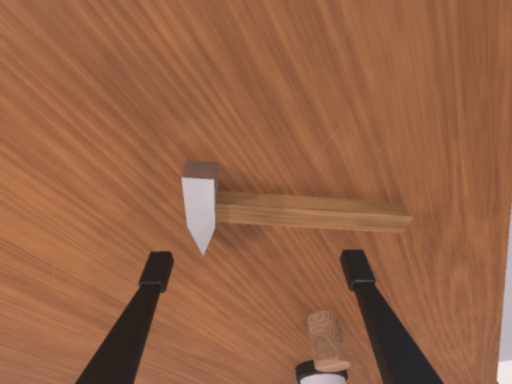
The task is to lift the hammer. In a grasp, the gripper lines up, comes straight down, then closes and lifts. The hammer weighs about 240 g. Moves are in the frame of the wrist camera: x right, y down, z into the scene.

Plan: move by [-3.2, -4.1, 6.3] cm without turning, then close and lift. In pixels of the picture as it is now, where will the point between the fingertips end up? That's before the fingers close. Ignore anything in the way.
[210, 172]

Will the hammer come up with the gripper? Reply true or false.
true
